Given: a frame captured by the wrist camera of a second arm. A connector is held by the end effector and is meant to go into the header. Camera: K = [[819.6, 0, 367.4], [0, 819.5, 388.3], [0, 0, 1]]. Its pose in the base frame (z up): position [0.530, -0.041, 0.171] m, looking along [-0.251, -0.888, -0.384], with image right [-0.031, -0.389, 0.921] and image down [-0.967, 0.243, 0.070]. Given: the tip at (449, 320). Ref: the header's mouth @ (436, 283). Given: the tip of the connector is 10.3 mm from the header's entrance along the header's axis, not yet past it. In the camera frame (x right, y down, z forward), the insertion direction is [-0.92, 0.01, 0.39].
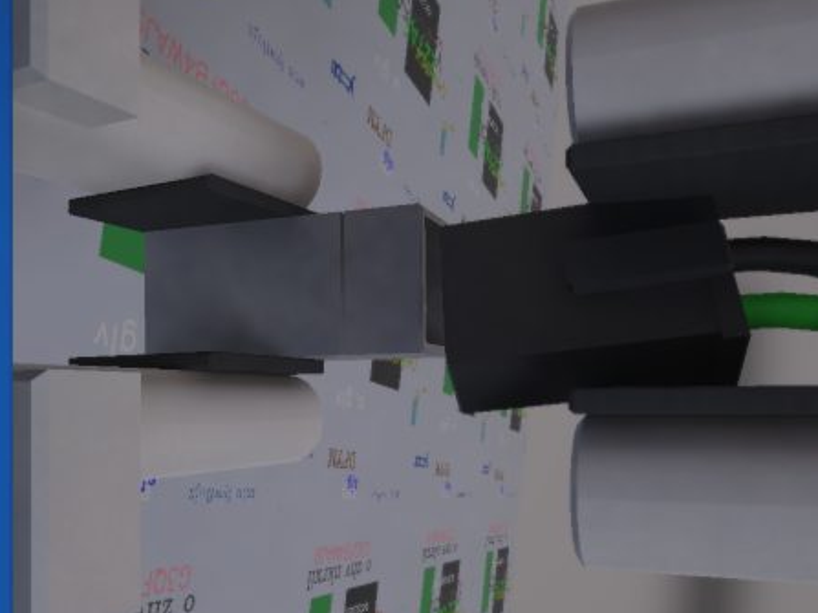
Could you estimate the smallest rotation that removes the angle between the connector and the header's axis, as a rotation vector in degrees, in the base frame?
[-11, -3, 1]
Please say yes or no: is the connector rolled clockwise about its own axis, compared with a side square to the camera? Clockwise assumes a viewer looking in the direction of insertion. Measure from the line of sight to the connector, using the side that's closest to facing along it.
Yes
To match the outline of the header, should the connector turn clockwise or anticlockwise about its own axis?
Anticlockwise
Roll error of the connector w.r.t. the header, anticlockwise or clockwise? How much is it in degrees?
29° clockwise
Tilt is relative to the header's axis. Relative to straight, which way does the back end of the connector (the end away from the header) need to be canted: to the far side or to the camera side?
Camera side
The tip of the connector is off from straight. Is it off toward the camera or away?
toward
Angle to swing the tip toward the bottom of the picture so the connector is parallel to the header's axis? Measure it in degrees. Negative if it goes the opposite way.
-4
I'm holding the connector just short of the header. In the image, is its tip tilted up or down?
Down
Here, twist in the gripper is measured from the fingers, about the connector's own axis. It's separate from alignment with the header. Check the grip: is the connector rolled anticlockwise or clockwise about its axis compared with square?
Clockwise
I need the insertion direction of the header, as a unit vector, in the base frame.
[-0.08, 0.02, -1.00]
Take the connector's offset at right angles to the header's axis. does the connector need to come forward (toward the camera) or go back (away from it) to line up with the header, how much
back, 29 mm
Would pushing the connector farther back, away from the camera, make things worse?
No
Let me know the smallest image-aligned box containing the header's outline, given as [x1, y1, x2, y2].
[424, 215, 448, 347]
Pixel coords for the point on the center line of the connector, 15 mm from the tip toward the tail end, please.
(620, 297)
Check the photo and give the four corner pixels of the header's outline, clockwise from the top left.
(424, 215), (447, 229), (448, 347), (425, 342)
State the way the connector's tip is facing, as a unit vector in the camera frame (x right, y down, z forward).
[-0.97, 0.11, 0.21]
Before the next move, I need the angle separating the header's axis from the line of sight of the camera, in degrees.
72
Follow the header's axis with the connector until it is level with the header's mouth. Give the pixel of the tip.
(346, 324)
